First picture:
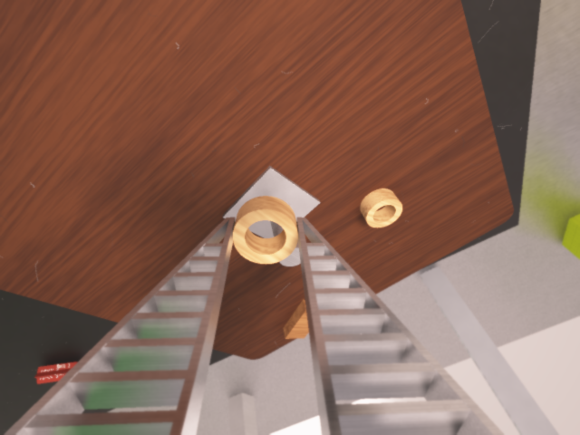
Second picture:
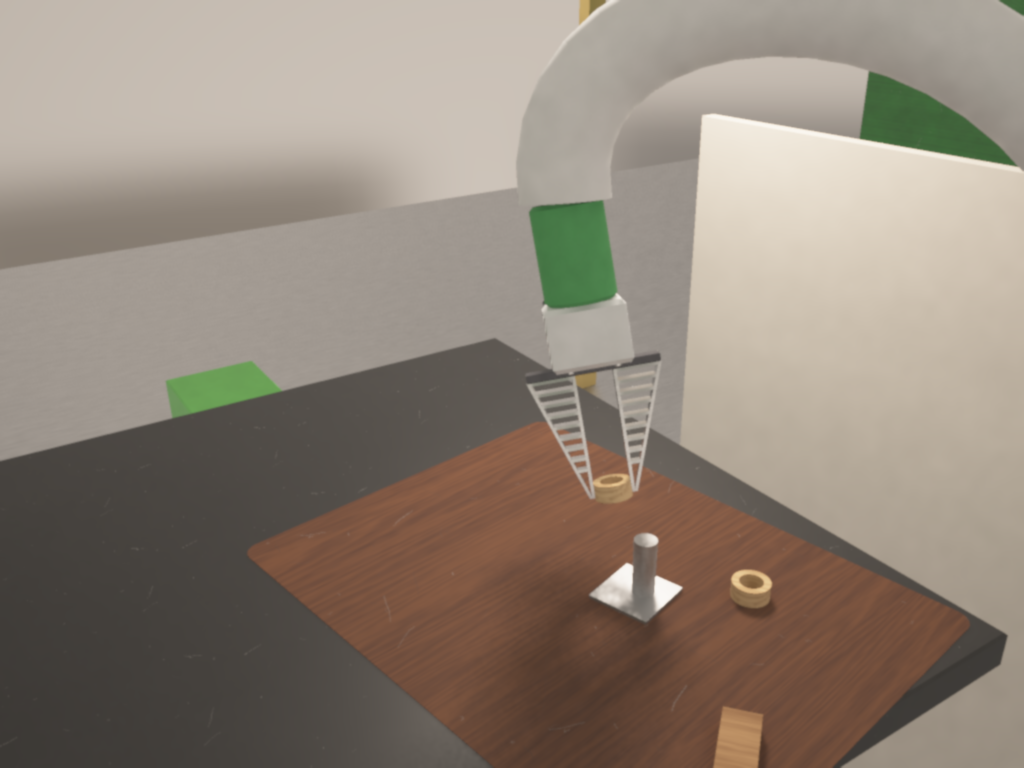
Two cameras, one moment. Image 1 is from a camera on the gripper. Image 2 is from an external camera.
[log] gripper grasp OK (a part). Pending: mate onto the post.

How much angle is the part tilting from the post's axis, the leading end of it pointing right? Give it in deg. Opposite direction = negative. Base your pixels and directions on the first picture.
6
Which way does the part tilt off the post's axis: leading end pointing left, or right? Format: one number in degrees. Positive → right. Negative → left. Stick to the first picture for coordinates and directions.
6
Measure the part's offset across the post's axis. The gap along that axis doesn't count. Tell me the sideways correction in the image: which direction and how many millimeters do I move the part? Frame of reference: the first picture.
Right, 9.2 mm
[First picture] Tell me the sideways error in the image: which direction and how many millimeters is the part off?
Left, 9.2 mm
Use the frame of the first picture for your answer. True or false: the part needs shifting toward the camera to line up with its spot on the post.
False
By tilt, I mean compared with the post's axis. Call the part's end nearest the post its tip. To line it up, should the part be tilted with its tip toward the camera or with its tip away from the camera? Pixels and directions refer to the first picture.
Tilt it 14° with its tip toward the camera.
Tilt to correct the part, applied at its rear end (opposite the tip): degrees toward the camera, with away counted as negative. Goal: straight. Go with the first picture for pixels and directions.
-14°
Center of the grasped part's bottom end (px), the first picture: x=266, y=222
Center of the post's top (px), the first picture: x=292, y=257
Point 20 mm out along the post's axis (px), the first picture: x=300, y=285
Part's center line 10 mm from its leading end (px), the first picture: x=265, y=234
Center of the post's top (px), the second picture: x=645, y=540
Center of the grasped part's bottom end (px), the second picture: x=614, y=496
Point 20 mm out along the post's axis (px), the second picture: x=647, y=516
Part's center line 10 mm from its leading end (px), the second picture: x=612, y=484
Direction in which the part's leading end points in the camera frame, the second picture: [0.18, 0.96, 0.21]
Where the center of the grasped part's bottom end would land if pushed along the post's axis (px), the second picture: x=613, y=509
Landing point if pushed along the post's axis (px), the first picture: x=263, y=207
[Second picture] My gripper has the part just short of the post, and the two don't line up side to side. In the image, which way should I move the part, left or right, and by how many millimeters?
Right, 24.2 mm
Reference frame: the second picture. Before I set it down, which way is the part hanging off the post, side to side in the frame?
Left
